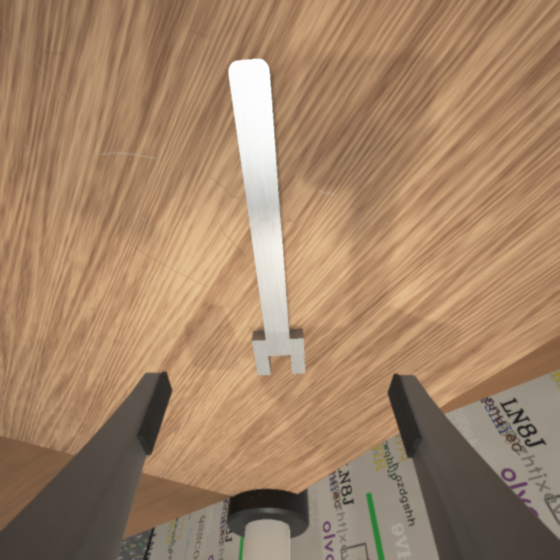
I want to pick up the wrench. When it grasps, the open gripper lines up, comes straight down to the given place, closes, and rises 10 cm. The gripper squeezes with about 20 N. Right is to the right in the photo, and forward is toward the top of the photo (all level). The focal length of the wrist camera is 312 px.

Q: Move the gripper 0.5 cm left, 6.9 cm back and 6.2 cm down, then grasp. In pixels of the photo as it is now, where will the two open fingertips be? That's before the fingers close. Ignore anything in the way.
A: [212, 367] and [335, 369]

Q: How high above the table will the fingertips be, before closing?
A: 0.4 cm

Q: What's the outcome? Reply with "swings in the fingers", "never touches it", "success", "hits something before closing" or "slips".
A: success

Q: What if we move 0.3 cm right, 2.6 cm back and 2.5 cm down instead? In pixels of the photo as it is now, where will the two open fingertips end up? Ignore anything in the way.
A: [202, 370] and [370, 371]

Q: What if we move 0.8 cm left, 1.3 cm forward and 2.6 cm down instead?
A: [162, 308] and [358, 310]

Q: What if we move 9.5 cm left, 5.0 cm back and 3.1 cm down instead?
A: [31, 389] and [179, 390]

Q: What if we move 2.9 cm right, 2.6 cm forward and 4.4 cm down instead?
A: [253, 258] and [440, 260]
